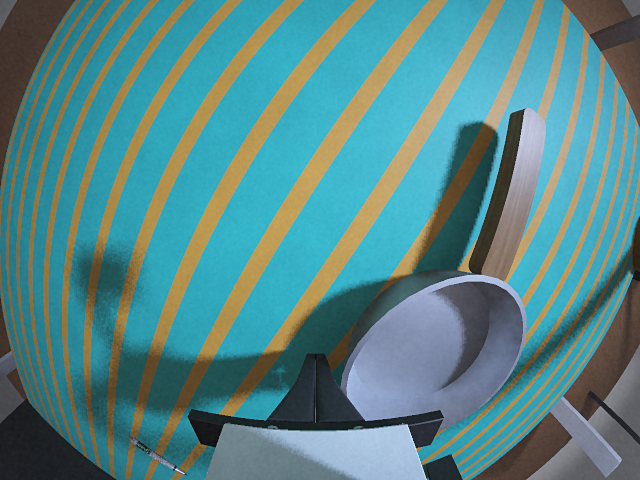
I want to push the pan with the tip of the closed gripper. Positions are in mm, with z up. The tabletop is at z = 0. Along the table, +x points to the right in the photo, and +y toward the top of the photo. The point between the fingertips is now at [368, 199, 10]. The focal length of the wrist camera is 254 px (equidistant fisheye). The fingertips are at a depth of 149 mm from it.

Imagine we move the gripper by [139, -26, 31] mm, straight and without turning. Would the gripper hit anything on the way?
Yes
